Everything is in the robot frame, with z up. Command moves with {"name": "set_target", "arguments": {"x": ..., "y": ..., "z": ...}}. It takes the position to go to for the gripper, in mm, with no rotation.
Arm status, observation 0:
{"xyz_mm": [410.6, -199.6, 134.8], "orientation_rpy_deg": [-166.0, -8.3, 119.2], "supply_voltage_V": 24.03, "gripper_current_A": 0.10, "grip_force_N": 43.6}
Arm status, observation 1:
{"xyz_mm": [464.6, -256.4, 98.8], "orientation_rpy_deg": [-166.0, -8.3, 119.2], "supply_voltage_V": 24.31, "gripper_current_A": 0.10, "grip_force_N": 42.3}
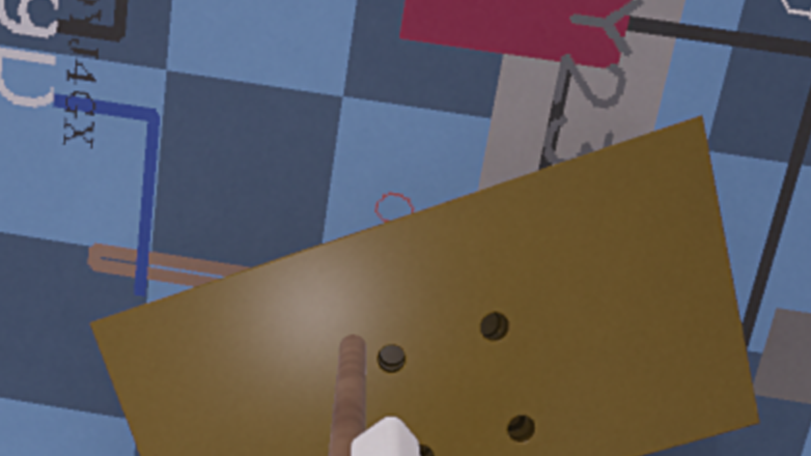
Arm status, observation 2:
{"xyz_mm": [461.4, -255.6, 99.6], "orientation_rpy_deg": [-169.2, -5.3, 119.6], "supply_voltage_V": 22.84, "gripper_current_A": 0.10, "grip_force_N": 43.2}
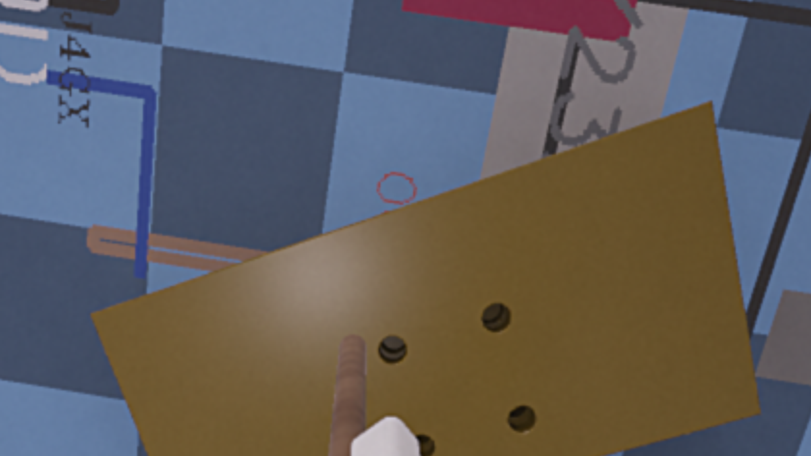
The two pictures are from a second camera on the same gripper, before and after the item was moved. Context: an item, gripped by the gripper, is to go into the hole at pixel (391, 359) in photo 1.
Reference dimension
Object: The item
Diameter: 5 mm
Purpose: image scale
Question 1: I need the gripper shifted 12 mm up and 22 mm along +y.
{"name": "set_target", "arguments": {"x": 461.4, "y": -233.6, "z": 111.6}}
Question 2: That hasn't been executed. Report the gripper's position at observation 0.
[410.6, -199.6, 134.8]
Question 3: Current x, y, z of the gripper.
[461.4, -255.6, 99.6]
